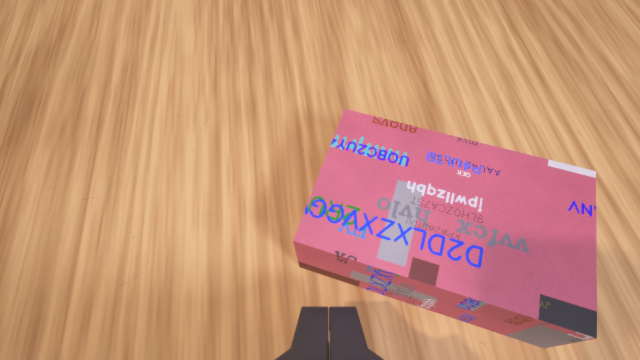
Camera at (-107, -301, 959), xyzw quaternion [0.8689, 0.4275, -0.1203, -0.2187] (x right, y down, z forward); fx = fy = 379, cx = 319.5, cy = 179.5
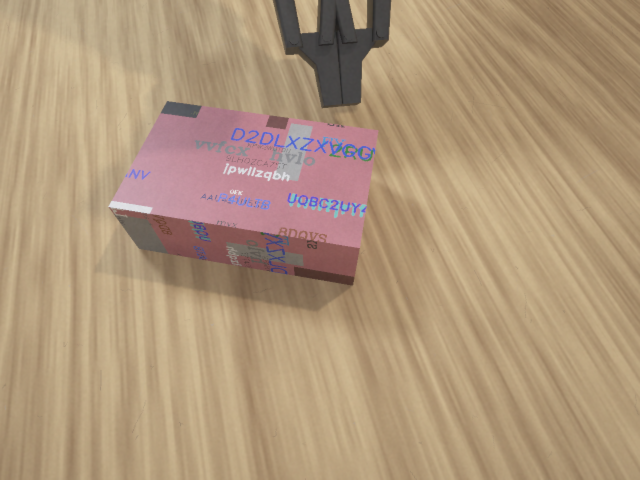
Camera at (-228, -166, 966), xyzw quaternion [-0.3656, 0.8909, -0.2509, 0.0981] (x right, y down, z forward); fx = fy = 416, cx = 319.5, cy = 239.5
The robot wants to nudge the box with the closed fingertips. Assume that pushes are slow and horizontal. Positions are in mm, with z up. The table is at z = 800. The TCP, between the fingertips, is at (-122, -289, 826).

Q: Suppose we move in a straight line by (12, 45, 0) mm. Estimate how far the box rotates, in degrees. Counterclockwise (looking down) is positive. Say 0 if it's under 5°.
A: 17

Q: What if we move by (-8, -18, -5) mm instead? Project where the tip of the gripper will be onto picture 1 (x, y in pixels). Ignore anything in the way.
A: (271, 336)

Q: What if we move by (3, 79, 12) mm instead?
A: (507, 180)
